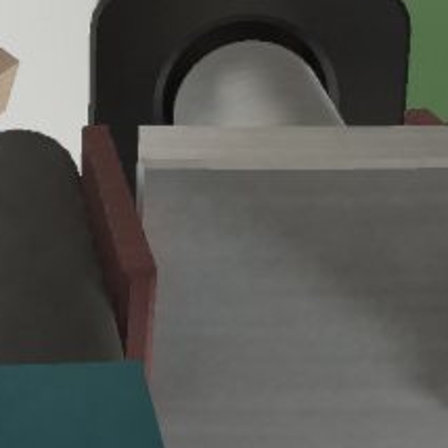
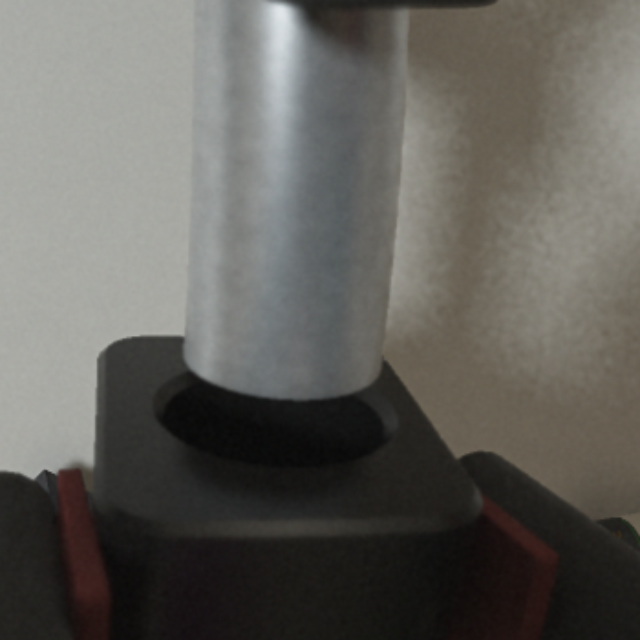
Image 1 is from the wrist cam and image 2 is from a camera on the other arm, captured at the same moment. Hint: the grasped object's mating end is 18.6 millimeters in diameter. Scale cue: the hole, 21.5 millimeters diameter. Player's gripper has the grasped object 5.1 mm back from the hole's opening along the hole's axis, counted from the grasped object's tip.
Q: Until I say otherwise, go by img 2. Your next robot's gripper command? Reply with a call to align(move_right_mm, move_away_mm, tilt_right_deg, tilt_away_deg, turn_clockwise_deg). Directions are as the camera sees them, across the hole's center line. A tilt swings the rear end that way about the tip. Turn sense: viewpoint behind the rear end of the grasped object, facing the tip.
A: align(-0.2, -0.1, 0, 0, 0)
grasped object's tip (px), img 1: (249, 116)
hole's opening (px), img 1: (246, 106)
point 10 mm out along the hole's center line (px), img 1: (253, 129)
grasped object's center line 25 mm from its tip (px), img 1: (271, 186)
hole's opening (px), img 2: (275, 408)
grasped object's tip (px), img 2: (282, 357)
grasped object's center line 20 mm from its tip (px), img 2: (297, 142)
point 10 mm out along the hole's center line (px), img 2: (284, 308)
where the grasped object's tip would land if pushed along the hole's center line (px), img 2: (277, 407)
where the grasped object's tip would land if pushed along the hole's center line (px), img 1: (246, 104)
